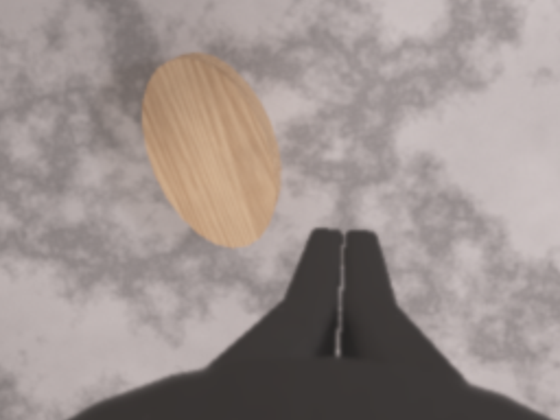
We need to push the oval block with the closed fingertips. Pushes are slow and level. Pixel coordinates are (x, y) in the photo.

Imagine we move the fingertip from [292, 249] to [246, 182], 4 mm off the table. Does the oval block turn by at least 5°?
No.
